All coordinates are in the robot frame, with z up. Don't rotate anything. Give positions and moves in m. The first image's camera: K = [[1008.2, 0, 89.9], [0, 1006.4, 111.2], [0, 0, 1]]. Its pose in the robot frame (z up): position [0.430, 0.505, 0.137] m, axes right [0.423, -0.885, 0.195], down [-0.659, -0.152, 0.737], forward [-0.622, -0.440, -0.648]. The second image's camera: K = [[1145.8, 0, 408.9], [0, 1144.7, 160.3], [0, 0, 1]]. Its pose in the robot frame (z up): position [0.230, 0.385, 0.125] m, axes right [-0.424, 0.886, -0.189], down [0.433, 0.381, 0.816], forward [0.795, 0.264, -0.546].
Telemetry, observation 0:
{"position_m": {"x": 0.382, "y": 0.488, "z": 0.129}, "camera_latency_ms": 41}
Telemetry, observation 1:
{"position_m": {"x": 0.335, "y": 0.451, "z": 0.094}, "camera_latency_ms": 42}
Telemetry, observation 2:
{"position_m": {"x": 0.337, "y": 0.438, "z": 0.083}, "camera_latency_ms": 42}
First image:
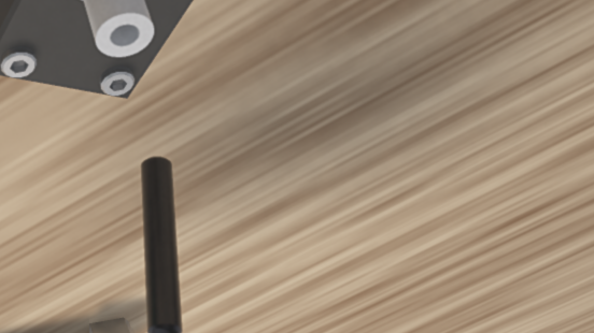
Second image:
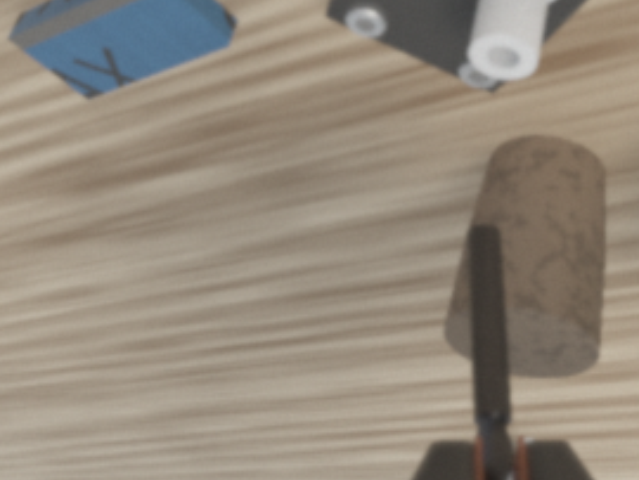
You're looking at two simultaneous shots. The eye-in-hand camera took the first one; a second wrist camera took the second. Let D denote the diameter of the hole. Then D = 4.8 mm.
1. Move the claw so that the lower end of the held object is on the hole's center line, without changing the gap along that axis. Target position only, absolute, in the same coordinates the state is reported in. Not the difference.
{"x": 0.337, "y": 0.436, "z": 0.083}

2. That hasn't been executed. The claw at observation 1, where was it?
{"x": 0.335, "y": 0.451, "z": 0.094}

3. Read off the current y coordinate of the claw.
0.438 m
